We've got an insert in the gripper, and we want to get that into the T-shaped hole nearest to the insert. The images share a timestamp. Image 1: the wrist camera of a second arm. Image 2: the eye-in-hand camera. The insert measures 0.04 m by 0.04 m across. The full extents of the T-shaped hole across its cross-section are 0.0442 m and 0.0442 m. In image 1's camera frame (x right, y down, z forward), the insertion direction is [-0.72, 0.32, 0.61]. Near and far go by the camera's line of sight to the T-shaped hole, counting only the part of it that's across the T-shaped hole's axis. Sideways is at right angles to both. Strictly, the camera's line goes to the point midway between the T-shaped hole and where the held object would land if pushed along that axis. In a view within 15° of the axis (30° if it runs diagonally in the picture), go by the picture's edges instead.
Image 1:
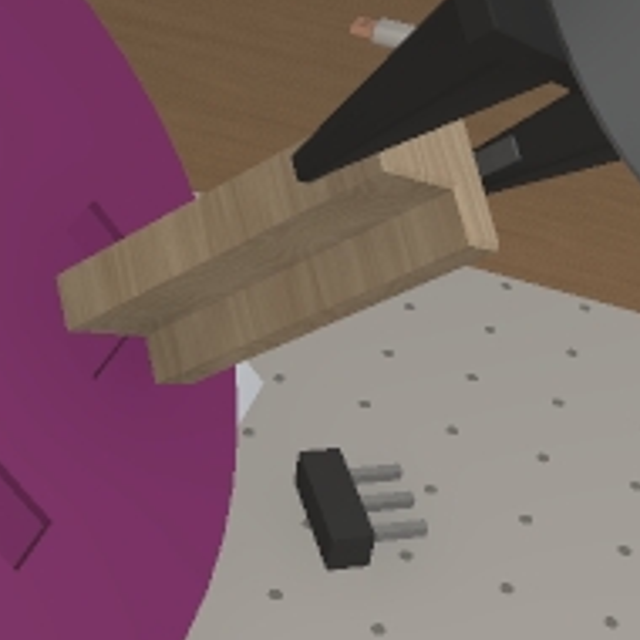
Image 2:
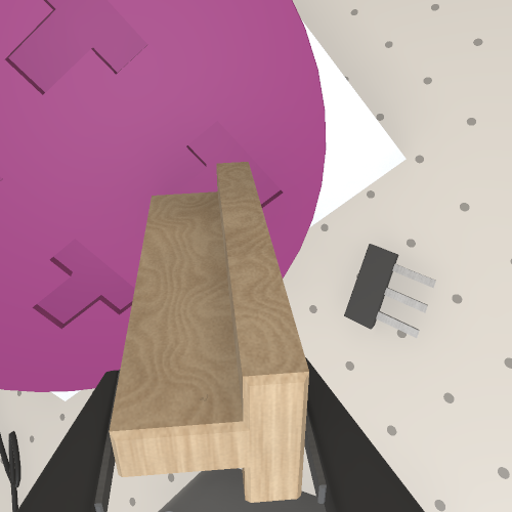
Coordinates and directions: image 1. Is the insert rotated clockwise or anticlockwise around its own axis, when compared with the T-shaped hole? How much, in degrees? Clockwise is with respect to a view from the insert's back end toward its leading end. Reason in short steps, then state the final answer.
Across its leading end, its midline runs from [101, 241] to [132, 380]
Matched to the T-shaped hole, that would run from [71, 252] to [160, 366]
So it's rolled about 38° clockwise
=> 38° clockwise
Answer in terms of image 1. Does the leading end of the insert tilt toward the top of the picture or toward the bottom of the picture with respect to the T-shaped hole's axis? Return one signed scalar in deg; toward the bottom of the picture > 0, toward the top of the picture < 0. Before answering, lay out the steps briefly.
Leading end at [116, 310]
50 mm back along its center line: [263, 236]
If it were straight, that would be at [261, 232]
The difference has a component of 4.4 px toward the bottom of the picture
At about 4.34 px/mm, that's 4.4 / 4.34 = 1.0 mm
Its back end leans asin(1.0 / 50) = 1° that way, so its leading end points toward the top of the picture
=> -1
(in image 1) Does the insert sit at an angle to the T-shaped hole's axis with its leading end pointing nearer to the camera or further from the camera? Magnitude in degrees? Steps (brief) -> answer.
If it were straight, the insert would be seen about 49° from end-on
It's seen about 49° from end-on
Its back end leans 49 - 49 = 0°
=> 0°
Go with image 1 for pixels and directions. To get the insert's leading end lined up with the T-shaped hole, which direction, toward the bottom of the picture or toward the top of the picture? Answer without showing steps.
Up
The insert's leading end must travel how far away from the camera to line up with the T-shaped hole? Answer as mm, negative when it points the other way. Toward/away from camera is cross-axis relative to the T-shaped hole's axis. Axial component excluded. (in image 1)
6.2
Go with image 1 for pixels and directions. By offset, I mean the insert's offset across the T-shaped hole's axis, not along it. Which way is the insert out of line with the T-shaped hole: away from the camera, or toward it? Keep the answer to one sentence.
It is out of line toward the camera.
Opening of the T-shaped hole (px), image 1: [109, 305]
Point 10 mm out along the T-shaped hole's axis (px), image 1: [135, 291]
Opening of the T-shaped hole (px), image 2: [211, 189]
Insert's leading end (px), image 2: [201, 206]
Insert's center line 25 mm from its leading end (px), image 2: [202, 241]
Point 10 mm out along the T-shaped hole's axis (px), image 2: [212, 200]
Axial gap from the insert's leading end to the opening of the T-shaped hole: 6.8 mm
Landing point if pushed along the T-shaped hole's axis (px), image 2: [201, 198]
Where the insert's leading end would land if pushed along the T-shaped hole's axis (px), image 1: [99, 319]
